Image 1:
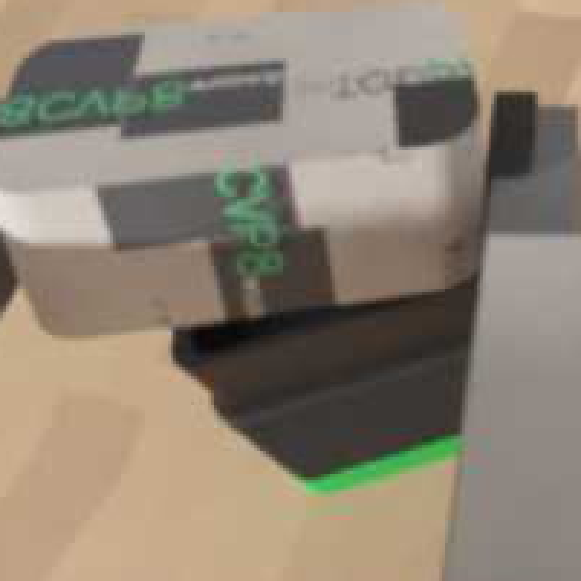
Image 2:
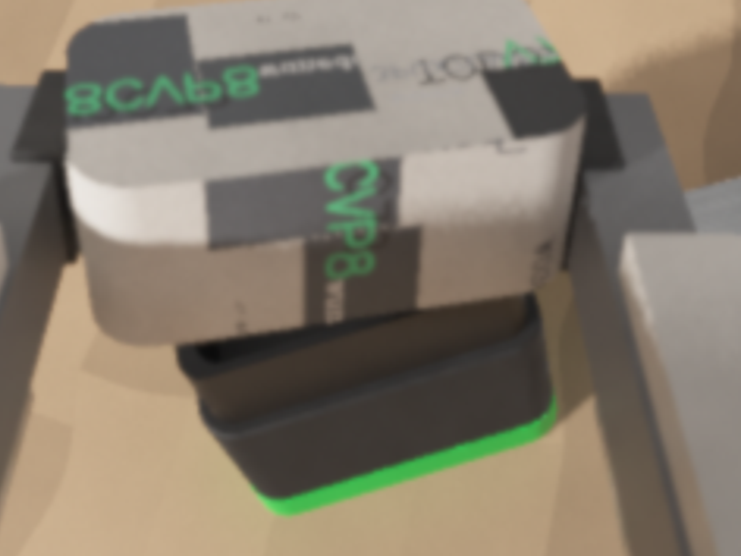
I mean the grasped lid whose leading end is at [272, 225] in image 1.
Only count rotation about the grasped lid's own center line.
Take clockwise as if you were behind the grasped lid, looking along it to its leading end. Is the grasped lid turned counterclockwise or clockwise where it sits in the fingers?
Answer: counterclockwise
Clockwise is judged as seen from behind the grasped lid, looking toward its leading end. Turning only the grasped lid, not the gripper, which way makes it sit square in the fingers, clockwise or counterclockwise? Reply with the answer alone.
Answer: clockwise
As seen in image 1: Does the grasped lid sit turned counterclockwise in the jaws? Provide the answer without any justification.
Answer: yes
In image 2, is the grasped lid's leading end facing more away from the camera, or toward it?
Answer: away
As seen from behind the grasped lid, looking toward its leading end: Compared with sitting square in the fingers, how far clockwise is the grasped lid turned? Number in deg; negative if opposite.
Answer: -12
